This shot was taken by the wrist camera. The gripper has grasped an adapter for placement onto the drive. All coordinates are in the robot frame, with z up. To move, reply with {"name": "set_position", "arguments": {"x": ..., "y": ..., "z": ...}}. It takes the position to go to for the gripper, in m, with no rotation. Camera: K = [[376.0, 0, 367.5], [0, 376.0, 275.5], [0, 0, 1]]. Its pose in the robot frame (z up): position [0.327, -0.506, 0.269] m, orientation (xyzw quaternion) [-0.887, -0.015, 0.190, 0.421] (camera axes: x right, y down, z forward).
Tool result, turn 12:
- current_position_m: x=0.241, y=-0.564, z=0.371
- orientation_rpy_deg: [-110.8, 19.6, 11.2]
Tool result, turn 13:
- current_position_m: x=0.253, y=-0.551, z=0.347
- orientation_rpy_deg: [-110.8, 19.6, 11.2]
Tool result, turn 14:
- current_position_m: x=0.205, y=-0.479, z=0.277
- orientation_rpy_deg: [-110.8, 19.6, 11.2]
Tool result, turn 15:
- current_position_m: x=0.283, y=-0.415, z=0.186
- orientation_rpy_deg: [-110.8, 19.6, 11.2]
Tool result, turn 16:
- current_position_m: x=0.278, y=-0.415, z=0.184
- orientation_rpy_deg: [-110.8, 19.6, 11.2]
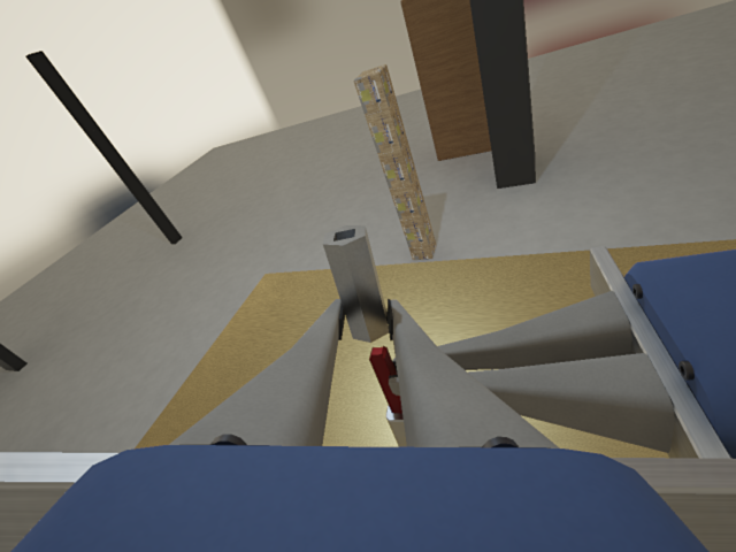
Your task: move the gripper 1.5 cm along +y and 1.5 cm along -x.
{"name": "set_position", "arguments": {"x": 0.263, "y": -0.400, "z": 0.184}}
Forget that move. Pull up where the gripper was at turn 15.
x=0.283, y=-0.415, z=0.186
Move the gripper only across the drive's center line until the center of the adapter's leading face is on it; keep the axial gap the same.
{"name": "set_position", "arguments": {"x": 0.277, "y": -0.414, "z": 0.184}}
